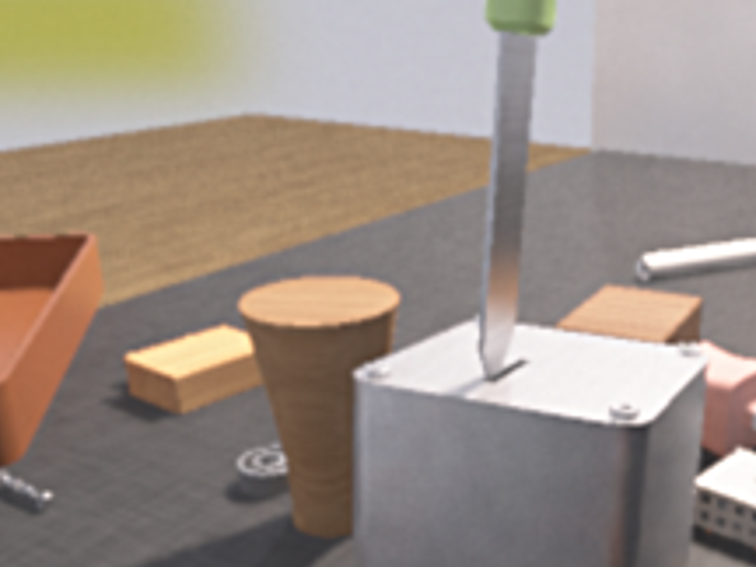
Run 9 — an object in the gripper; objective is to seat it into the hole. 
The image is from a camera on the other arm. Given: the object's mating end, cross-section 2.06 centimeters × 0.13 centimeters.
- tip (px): [494, 375]
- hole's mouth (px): [507, 370]
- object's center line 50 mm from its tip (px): [511, 149]
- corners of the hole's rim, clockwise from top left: [480, 381], [519, 358], [532, 360], [494, 383]
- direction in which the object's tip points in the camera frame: [-0.09, 0.95, 0.29]
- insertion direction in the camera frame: [-0.06, 0.96, 0.28]
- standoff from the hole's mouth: 0.0002 m
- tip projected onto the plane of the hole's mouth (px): [494, 376]
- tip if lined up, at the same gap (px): [507, 369]

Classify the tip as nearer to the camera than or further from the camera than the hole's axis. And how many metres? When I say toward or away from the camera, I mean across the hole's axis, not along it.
Can't tell exactly from this view: somewhere between 0.0160 m nearer and 0.0030 m nearer. A closer look or another angle would help.

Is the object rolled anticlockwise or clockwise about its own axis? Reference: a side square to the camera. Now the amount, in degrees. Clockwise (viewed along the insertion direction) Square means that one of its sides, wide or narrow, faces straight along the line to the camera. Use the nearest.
clockwise, 19°

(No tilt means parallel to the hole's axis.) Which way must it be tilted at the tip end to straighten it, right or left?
right

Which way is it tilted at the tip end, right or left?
left
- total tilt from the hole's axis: 2°
